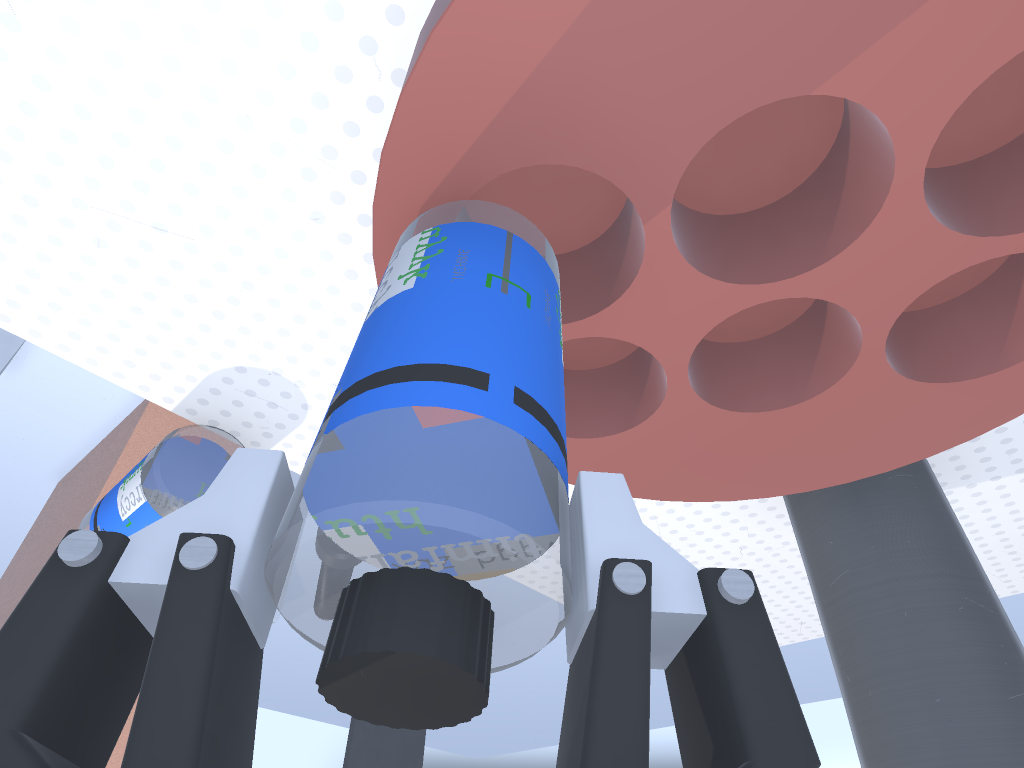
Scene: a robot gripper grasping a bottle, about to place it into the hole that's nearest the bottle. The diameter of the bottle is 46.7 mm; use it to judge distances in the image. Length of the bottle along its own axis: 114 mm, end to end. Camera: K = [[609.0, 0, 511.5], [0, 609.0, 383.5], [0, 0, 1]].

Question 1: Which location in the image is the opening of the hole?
x=546, y=254
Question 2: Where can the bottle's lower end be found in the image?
x=476, y=277
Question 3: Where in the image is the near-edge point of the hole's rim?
x=554, y=164
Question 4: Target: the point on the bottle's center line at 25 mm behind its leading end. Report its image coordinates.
x=467, y=327
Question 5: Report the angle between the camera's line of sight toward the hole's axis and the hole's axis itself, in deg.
36
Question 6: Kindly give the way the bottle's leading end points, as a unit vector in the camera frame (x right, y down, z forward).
[0.04, -0.63, 0.78]
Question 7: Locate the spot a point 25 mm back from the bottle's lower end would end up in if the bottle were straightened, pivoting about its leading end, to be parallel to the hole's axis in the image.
x=470, y=339
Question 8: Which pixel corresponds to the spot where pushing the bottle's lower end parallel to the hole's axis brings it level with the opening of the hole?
x=477, y=264
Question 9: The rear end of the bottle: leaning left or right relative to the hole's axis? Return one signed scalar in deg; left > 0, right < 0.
+2
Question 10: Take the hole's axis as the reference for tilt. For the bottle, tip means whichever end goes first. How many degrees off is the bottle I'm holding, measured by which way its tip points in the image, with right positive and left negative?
2°
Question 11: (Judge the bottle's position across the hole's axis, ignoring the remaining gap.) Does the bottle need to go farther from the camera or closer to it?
Closer to the camera, by 4.4 mm.
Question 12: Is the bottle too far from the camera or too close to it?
Too far from the camera, by 4.4 mm.
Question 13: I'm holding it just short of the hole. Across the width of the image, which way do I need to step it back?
To the right.
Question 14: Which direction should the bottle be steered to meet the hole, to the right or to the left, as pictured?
It should be steered to the right.
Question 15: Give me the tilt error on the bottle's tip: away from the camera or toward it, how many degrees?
Away from the camera, 9°
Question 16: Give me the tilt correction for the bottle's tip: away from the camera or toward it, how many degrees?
Toward the camera, 9°
